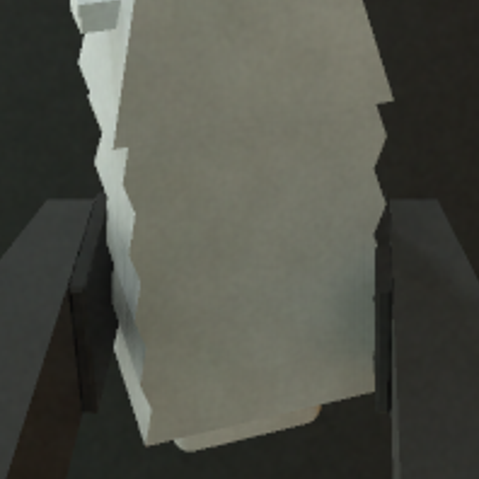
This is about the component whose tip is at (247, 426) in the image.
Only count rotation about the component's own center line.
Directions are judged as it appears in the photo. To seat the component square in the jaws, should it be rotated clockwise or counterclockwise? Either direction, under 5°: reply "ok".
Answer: Clockwise
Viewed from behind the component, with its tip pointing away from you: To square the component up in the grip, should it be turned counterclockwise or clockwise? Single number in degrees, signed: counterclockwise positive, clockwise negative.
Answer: -19.8
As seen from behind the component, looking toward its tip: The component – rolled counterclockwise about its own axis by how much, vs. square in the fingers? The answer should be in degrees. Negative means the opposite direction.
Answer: +19.8
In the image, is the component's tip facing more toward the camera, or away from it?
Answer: Away
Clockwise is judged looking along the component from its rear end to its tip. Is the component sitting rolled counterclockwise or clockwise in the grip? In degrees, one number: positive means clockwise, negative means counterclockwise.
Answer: -19.8
